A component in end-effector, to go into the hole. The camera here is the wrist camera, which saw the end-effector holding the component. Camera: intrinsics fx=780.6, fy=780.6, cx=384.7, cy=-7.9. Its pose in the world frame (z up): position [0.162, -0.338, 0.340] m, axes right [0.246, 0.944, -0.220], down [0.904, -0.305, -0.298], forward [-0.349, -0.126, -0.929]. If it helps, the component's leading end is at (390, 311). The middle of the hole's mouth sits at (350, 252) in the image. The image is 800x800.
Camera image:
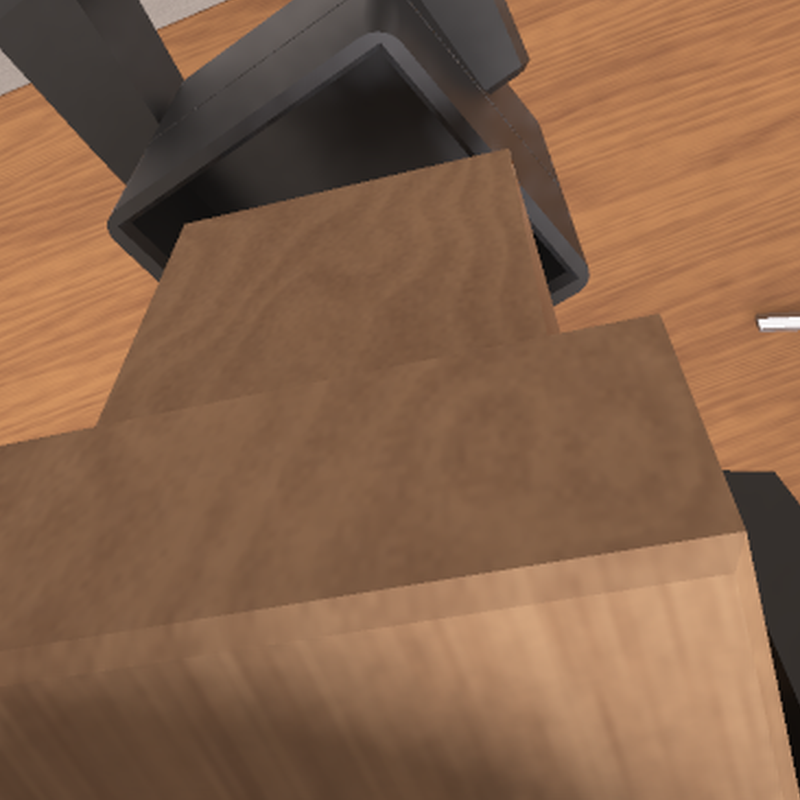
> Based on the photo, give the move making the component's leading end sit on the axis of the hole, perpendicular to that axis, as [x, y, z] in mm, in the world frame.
[-1.5, -4.7, 1.3]
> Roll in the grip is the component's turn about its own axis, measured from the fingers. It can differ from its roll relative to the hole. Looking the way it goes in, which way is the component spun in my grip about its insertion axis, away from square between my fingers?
Counterclockwise
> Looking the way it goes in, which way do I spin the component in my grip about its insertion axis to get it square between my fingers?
Clockwise
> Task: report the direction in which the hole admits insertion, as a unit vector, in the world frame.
[-0.65, 0.00, -0.76]
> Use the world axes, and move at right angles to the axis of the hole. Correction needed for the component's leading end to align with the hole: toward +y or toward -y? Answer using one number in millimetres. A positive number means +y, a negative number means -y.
-4.7
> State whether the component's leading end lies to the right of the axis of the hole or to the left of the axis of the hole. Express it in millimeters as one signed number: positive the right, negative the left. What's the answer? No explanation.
5.1
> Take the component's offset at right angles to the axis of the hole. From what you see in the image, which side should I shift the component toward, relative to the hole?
The left
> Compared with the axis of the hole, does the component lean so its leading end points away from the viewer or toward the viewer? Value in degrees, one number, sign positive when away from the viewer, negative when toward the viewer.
0
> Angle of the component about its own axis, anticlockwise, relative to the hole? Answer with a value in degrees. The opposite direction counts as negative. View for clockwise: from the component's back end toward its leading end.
-21
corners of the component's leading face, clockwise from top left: (199, 223), (500, 153), (568, 392), (298, 443)
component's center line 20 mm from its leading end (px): (384, 470)
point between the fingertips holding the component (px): (380, 502)
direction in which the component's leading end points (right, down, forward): [0.04, -0.35, 0.94]
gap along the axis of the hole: 9.8 mm
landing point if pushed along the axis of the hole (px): (390, 254)
